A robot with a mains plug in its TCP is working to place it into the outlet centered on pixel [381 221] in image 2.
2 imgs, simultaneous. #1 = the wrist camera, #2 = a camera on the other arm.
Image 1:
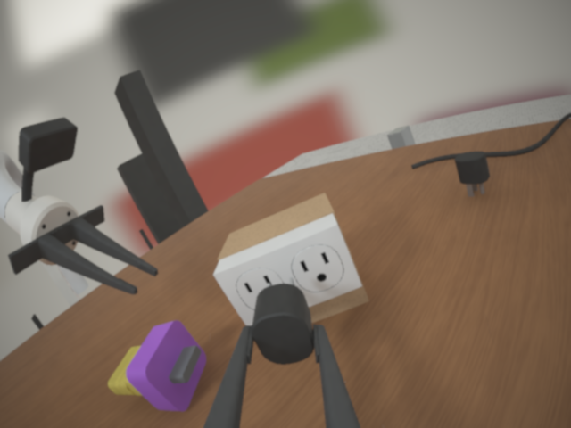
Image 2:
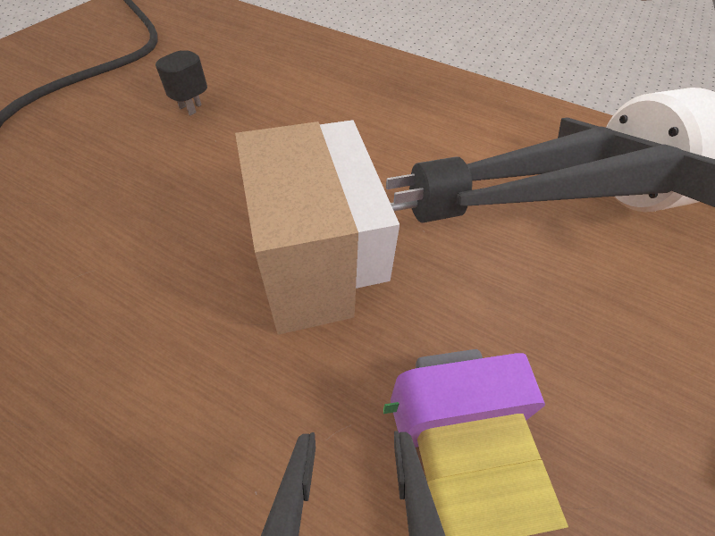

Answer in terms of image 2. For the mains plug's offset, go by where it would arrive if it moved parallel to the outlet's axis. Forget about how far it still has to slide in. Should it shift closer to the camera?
Yes
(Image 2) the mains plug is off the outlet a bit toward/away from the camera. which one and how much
away, 10.0 mm
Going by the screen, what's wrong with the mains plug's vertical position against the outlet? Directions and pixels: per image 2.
It's high
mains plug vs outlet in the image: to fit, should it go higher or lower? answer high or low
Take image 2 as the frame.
low
